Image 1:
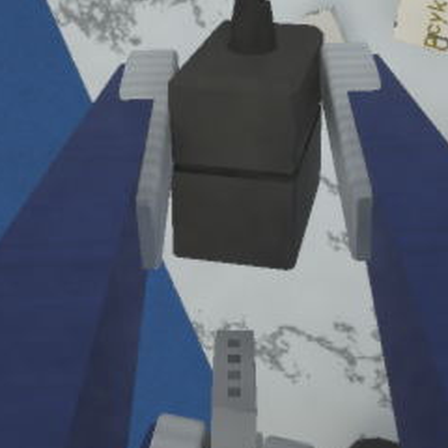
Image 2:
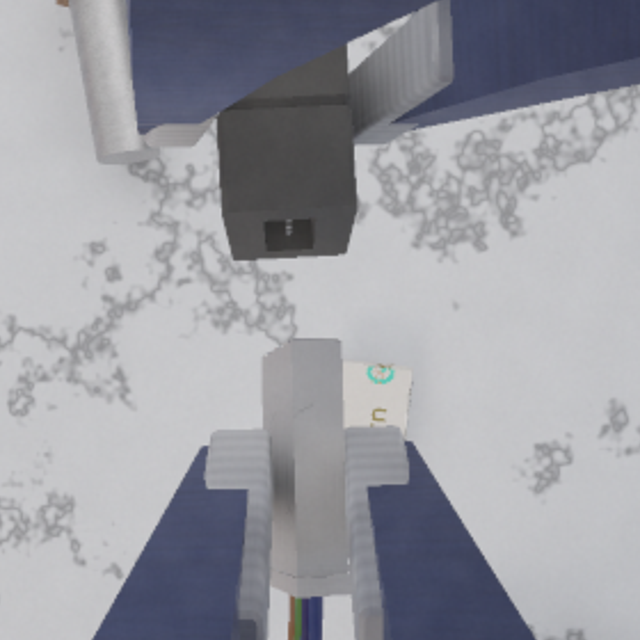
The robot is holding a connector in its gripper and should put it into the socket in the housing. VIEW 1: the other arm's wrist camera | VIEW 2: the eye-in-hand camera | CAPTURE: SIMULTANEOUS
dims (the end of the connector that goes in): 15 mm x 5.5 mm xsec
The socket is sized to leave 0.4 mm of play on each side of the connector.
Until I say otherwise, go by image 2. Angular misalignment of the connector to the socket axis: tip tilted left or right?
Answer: right
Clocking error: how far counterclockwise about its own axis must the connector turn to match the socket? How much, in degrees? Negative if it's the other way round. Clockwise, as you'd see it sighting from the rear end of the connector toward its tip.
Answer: 14
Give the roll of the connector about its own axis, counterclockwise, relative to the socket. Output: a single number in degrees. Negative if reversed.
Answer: -14
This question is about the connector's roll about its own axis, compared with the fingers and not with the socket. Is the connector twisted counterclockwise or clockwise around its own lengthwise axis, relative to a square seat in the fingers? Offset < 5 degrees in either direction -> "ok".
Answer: clockwise
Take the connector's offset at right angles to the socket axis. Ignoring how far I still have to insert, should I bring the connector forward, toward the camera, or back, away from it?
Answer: I should bring it back.
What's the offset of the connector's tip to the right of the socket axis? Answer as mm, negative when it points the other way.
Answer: 0.3
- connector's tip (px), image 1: (234, 366)
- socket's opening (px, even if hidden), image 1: (252, 213)
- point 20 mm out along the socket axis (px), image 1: (253, 337)
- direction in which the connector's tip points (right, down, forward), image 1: [0.04, -0.96, -0.28]
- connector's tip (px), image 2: (299, 347)
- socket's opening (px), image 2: (289, 236)
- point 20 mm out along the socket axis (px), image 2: (299, 395)
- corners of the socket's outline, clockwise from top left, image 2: (263, 221), (316, 218), (313, 249), (266, 251)
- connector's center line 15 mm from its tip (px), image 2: (302, 481)
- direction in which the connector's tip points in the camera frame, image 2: [-0.03, -1.00, 0.07]
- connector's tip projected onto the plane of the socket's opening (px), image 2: (290, 211)
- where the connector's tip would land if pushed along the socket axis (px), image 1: (233, 260)
